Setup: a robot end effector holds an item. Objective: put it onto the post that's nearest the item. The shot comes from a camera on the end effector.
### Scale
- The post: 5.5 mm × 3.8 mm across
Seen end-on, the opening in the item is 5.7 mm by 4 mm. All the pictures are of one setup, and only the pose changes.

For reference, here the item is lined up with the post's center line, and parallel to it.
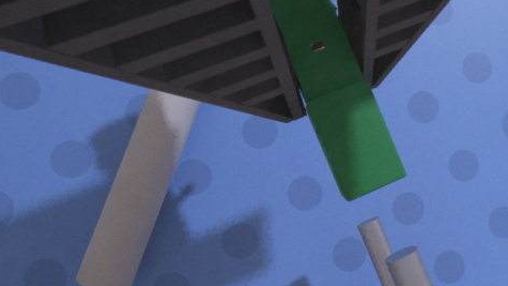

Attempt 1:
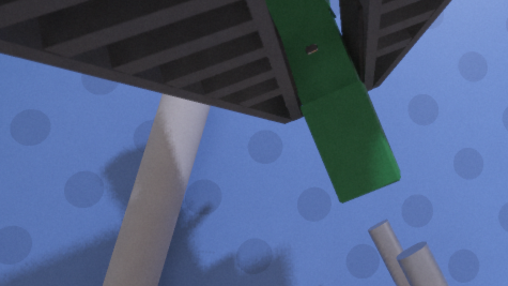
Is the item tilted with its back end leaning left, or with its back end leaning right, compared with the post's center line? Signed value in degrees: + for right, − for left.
5
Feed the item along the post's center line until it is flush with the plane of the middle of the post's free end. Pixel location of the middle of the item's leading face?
[407, 255]

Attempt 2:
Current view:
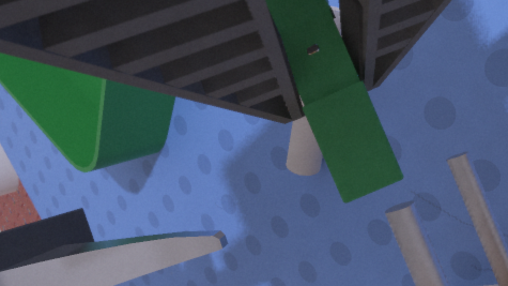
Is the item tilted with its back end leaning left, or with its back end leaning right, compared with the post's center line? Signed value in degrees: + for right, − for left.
0
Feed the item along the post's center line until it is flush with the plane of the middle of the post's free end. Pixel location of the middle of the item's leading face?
[387, 217]

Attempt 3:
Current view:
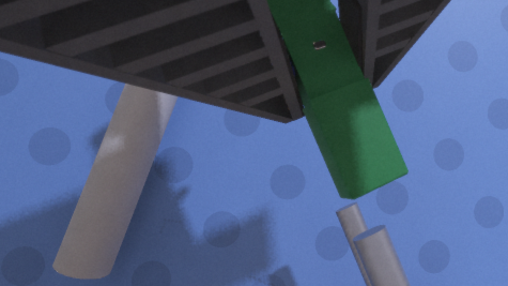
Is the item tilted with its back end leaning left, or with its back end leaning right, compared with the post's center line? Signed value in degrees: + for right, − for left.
-1
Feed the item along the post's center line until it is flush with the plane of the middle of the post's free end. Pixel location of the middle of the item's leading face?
[389, 222]

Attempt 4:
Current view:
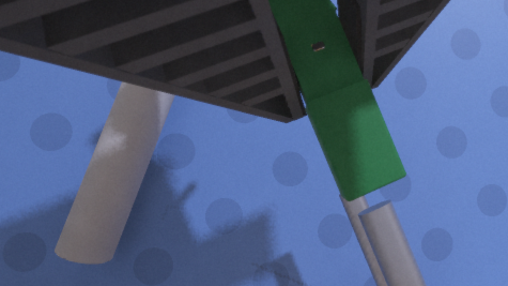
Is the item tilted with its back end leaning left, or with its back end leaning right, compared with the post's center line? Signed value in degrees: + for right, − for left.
0
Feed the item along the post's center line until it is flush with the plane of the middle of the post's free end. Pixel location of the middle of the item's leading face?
[380, 203]

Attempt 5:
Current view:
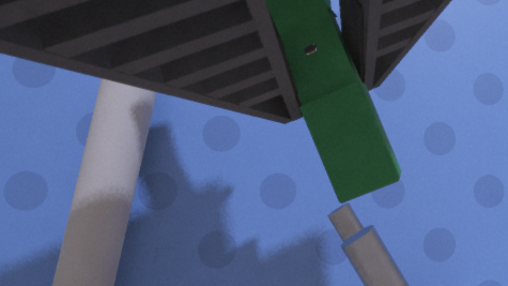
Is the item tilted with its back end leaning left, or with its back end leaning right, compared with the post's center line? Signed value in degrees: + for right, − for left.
8
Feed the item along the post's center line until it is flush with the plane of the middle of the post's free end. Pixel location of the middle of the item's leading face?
[385, 210]

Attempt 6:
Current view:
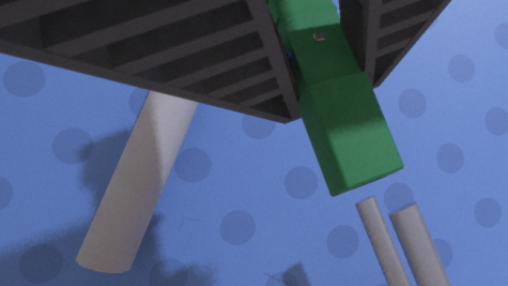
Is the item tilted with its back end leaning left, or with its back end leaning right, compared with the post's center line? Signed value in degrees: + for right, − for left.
1
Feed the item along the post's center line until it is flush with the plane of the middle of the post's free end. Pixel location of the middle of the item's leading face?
[385, 227]

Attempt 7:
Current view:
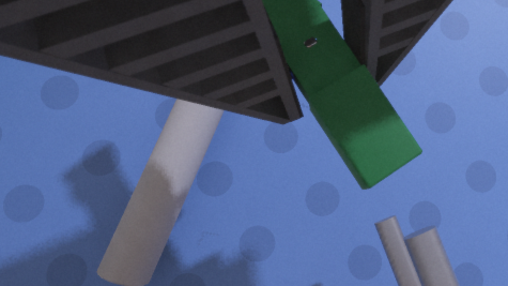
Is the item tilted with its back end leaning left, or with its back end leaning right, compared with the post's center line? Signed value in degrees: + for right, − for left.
-12
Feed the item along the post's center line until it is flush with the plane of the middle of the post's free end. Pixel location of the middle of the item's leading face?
[417, 237]
